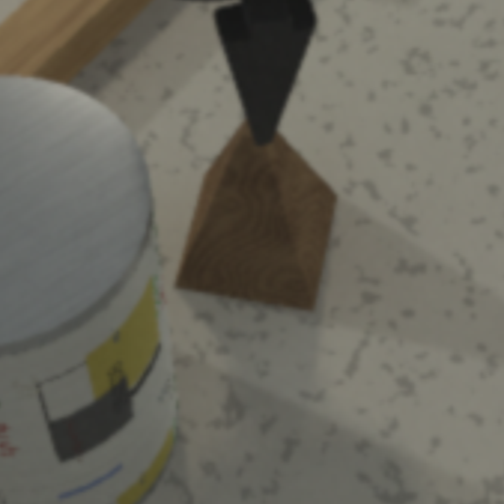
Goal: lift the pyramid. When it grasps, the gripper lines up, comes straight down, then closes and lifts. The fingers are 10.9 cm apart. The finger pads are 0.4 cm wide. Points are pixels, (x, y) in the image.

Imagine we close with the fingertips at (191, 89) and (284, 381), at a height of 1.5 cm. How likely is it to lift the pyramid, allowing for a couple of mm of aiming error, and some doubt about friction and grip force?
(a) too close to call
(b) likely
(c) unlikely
a
